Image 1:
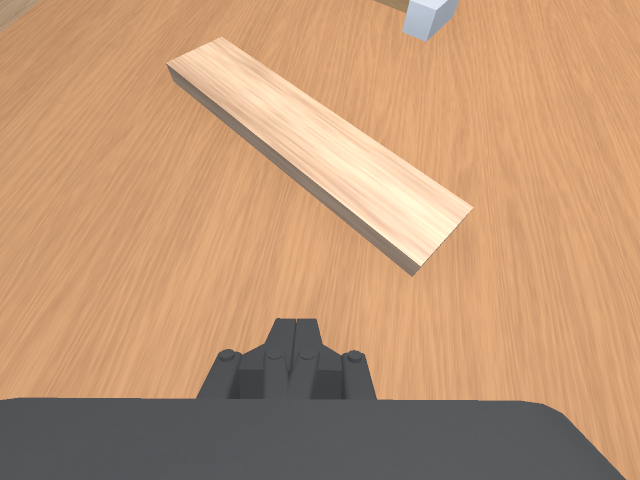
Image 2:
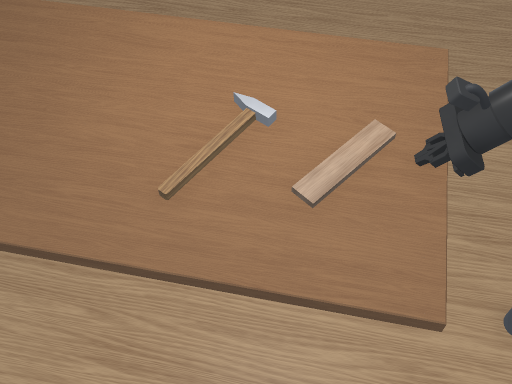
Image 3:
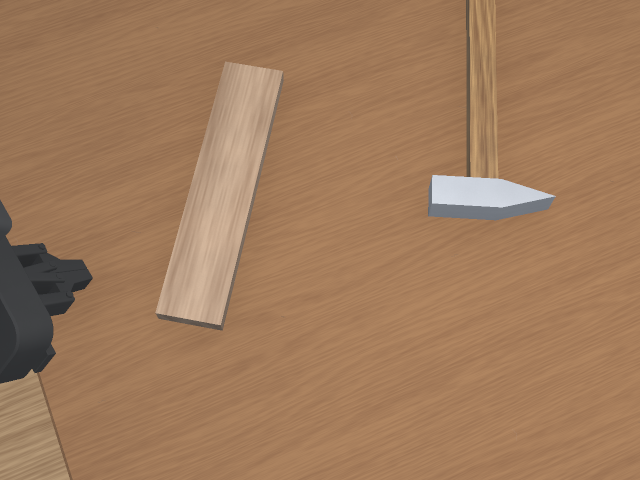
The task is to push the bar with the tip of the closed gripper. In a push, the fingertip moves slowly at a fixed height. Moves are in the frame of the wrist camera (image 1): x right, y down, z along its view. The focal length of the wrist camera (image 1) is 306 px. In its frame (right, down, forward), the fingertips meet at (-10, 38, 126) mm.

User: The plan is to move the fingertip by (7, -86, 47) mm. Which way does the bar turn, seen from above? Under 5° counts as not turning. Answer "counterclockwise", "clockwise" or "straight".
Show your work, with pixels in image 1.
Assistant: The push goes from (296, 332) to (314, 154).
In image 1, it goes mostly up.
The center of mass is at (298, 133).
The push's line passes right of the center of mass.
Pushing up, right of the center of mass, turns it counterclockwise.
Answer: counterclockwise

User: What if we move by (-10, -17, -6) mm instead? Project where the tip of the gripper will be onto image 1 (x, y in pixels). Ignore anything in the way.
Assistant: (270, 293)

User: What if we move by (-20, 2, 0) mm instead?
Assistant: (248, 336)

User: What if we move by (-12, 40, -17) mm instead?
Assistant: (258, 460)
